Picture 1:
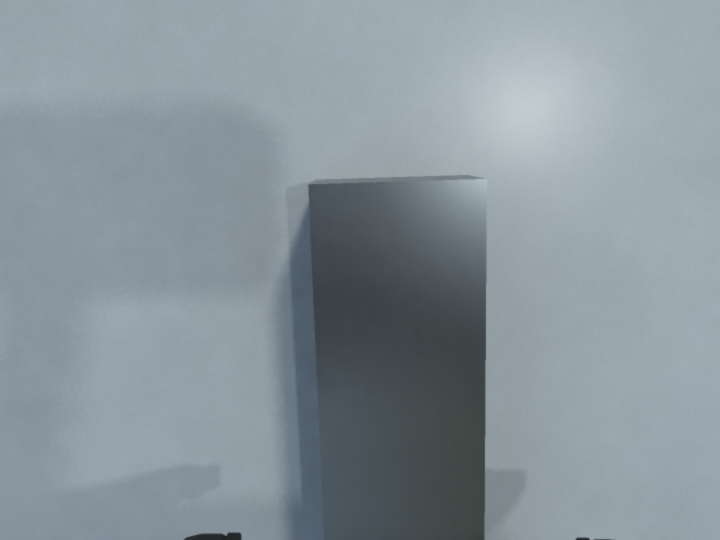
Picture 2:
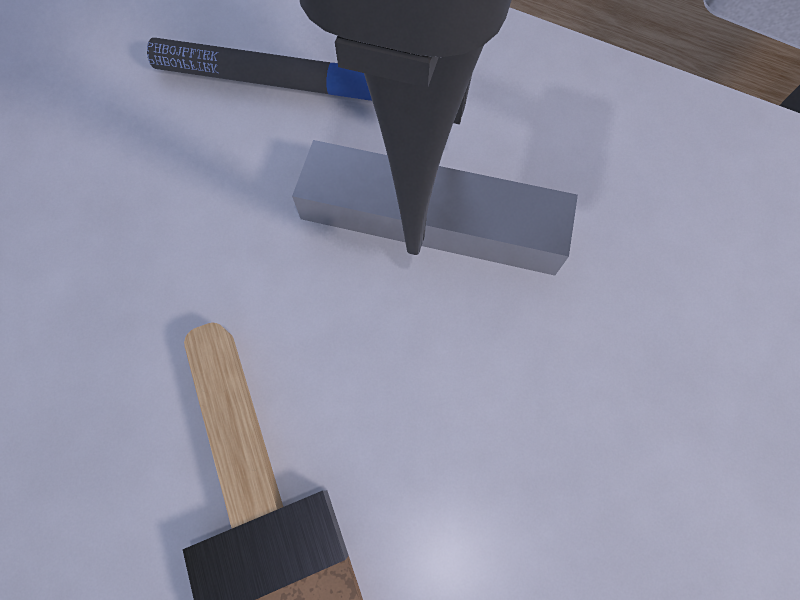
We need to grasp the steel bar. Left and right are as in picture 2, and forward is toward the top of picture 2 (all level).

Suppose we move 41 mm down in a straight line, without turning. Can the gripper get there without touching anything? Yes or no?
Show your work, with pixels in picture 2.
Path of the gripper's tip: [437, 177] to [431, 223]
Height above the table: 35 mm to -6 mm
After 37 mm, a finger hits the table at [444, 167].
Answer: No
